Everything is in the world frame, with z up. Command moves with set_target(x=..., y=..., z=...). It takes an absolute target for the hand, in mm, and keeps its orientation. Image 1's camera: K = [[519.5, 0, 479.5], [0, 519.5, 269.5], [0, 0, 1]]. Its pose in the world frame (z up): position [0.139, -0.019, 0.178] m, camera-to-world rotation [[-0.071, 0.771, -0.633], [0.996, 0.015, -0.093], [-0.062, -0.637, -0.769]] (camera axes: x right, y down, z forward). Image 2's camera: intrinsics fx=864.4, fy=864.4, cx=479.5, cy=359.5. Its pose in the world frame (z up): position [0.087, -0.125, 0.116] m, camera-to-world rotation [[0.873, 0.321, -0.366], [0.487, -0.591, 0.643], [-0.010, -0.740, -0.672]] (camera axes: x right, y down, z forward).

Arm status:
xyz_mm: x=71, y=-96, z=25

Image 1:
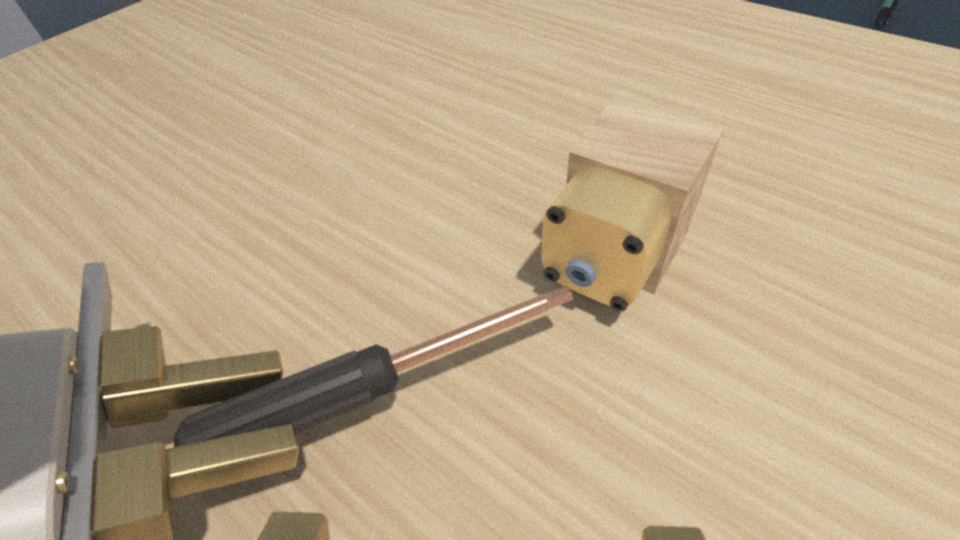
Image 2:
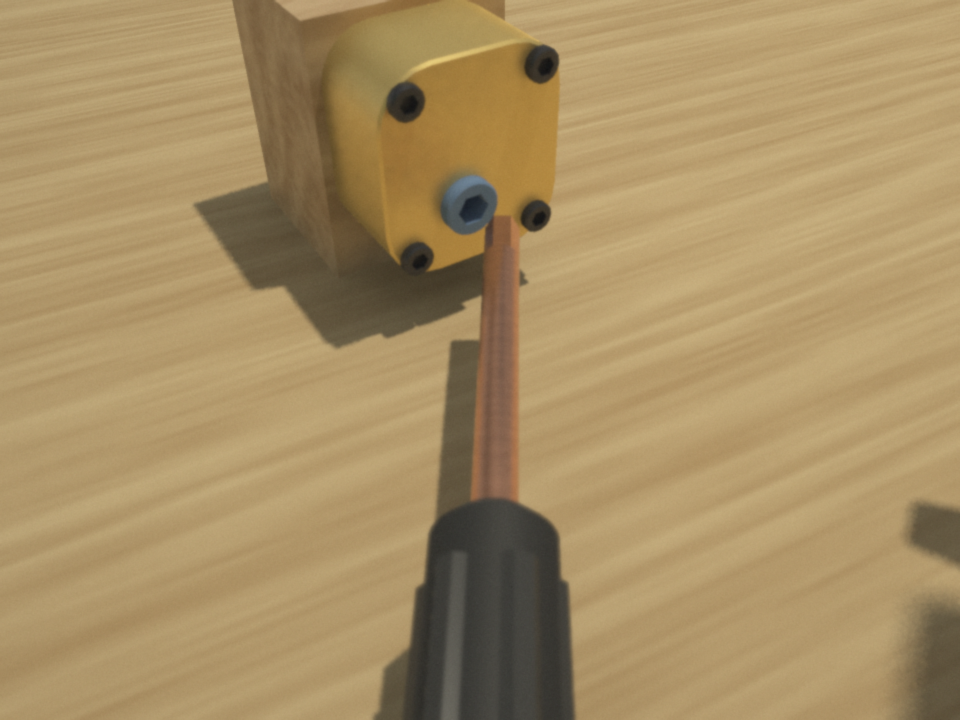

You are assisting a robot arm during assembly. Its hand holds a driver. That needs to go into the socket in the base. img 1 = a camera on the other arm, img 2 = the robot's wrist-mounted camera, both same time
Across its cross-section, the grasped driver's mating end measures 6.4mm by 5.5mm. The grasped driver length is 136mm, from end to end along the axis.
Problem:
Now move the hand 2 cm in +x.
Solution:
set_target(x=91, y=-96, z=25)
